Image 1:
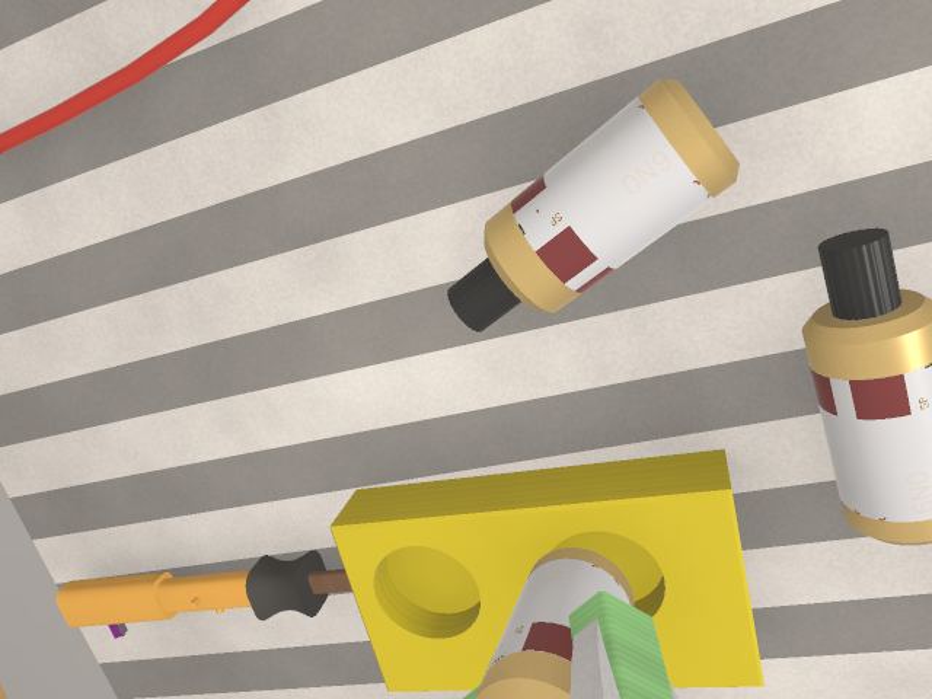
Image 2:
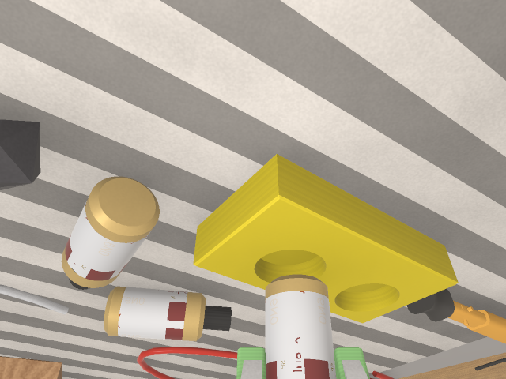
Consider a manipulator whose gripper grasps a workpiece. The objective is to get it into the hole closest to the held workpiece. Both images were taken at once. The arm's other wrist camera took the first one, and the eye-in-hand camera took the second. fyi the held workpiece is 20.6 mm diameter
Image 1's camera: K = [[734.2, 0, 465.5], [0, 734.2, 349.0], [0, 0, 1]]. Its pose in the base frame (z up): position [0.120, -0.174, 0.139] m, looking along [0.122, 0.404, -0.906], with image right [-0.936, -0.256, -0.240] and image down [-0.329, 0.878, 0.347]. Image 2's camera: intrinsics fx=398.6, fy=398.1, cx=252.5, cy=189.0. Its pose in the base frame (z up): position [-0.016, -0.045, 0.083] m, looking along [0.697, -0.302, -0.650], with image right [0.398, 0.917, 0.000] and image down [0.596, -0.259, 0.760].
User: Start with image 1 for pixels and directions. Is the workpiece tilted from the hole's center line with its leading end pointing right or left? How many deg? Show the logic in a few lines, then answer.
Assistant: Leading end at [581, 590]
20 mm back along its center line: [560, 655]
If it were straight, that would be at [569, 665]
The difference has a component of 10.2 px left
At about 6.0 px/mm, that's 10.2 / 6.0 = 1.7 mm
Its tail end leans asin(1.7 / 20) = 5° that way, so its leading end points right
=> Right, 5 degrees
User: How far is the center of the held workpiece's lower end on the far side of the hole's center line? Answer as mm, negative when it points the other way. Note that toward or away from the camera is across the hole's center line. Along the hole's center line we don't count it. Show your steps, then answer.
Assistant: Image 1: leading end at [581, 590], hole at [602, 583]
Image 2: leading end at [295, 283], hole at [290, 268]
Let g be the gap along the axis, d the offset away from image 1's camera, and s the offset to the right in image 1
s ≈ -3.9 mm
In image 1 it looks 2.0 mm out along the axis: 0.61 g + 0.79 d + 0.02 s = 2.0
In image 2 it looks 5.1 mm out along the axis: 0.87 g - 0.24 d - 0.42 s = 5.1
Solving: g = 3.9 mm, d = -0.4 mm
=> -0.4
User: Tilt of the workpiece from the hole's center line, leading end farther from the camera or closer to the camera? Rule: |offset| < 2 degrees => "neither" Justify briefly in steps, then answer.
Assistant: Leading end at [581, 590]
20 mm back along its center line: [560, 655]
If it were straight, that would be at [569, 665]
The difference has a component of 7.2 px closer to the camera
At about 4.58 px/mm, that's 7.2 / 4.58 = 1.6 mm
Its tail end leans asin(1.6 / 20) = 5° that way, so its leading end points farther from the camera
=> Farther
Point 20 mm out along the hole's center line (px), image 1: [594, 656]
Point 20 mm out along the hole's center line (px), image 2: [294, 327]
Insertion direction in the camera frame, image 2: [0.00, -0.76, 0.65]
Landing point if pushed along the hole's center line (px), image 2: [295, 273]
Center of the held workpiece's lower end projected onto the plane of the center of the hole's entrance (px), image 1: [583, 577]
